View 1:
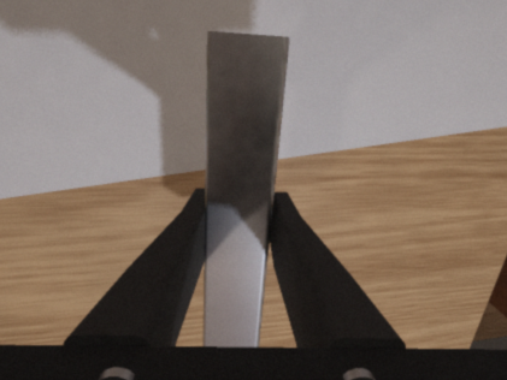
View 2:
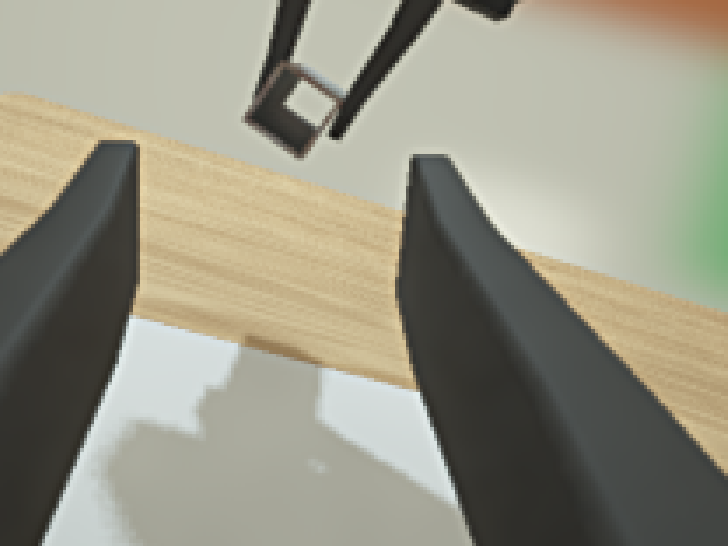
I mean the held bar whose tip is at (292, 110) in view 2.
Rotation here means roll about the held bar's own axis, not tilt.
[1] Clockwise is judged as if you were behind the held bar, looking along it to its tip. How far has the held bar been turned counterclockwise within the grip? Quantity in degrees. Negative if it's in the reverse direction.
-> 9
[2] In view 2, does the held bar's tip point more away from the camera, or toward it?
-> toward
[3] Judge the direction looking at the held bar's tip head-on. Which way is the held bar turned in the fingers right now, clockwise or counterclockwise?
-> clockwise
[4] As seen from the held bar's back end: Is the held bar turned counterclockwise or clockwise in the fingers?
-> counterclockwise
